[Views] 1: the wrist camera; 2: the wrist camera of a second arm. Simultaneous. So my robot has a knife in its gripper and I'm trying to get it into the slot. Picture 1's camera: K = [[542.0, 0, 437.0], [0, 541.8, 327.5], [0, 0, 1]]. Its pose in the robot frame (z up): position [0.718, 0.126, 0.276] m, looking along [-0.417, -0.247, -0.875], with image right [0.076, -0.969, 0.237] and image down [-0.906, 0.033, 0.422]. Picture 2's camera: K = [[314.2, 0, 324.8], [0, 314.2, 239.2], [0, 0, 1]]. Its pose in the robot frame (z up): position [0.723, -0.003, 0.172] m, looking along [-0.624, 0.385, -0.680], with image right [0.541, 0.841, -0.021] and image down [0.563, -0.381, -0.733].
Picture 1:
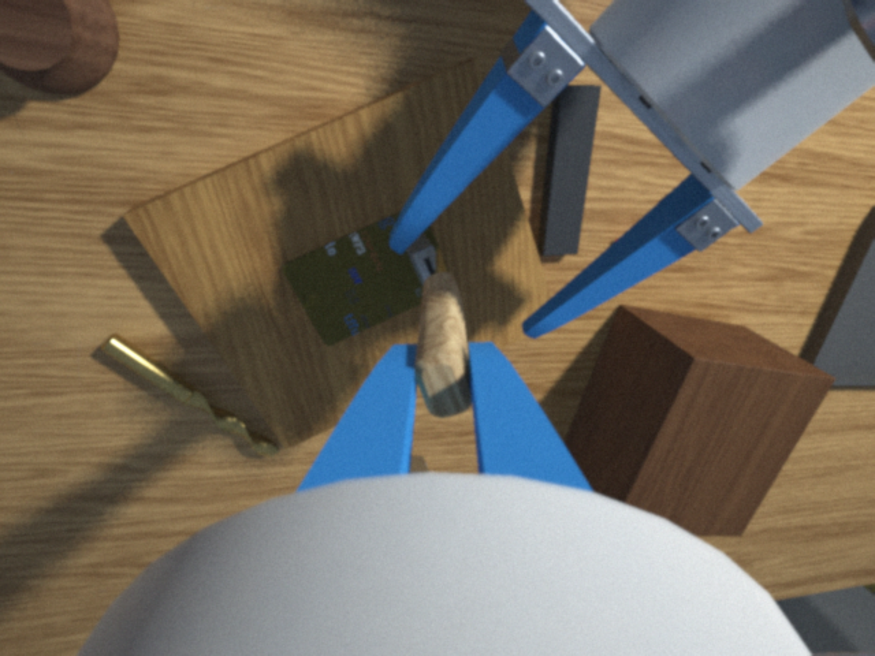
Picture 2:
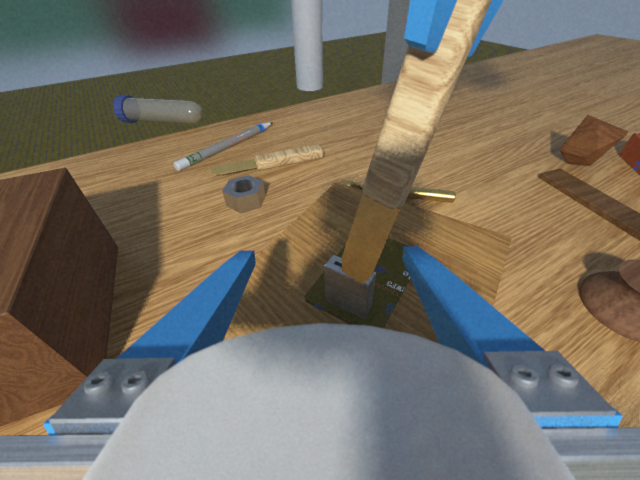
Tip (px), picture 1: [443, 262]
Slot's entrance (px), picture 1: [433, 275]
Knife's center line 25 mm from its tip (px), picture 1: [443, 278]
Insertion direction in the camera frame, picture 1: [-0.24, -0.42, 0.87]
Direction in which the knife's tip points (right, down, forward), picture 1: [0.01, -0.37, 0.93]
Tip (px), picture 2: [352, 277]
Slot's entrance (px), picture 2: [349, 268]
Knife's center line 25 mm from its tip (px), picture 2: [367, 238]
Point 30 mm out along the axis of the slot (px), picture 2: [351, 225]
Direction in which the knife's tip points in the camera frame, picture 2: [-0.22, 0.78, 0.59]
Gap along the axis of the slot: 2.4 mm
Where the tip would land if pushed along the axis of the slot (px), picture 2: [352, 280]
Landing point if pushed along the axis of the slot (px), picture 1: [442, 260]

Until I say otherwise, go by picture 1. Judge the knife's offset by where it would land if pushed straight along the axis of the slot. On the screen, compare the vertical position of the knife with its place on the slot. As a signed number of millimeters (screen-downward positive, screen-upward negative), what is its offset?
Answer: -6.7 mm

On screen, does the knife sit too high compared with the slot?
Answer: Yes

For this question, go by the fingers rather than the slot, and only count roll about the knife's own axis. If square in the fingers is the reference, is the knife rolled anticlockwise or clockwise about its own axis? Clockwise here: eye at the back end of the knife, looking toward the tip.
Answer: Anticlockwise

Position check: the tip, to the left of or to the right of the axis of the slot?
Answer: Right

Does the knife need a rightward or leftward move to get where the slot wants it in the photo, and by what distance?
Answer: Leftward, 4.2 mm

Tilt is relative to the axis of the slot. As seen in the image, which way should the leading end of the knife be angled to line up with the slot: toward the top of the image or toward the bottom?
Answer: top

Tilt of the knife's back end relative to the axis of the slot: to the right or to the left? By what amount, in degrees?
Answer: 14° left

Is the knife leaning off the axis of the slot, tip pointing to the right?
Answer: Yes

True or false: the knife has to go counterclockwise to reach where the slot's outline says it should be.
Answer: True.

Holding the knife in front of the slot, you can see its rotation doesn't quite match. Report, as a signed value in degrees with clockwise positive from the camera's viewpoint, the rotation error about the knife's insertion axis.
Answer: +4 degrees
